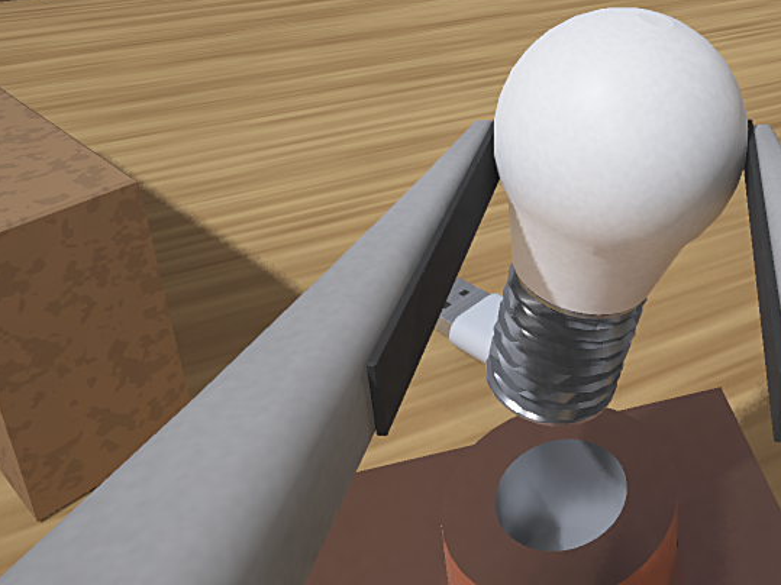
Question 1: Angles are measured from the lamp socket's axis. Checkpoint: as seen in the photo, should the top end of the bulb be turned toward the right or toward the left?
left
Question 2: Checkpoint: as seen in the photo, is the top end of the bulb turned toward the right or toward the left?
right
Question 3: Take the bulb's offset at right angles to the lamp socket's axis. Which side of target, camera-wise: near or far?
Near.
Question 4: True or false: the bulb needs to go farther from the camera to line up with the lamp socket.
True
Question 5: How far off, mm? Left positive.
0.7 mm
